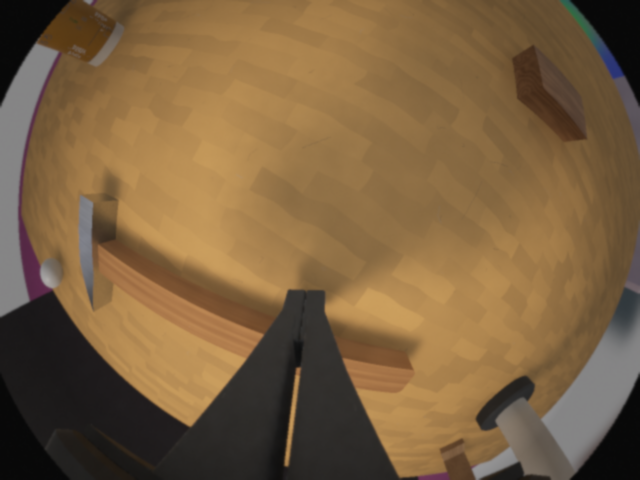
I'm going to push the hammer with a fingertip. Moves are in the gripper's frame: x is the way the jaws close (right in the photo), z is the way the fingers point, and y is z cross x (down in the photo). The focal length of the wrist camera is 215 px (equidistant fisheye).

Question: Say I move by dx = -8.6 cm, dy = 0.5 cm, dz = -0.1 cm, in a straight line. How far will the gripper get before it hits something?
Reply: About 1.9 cm
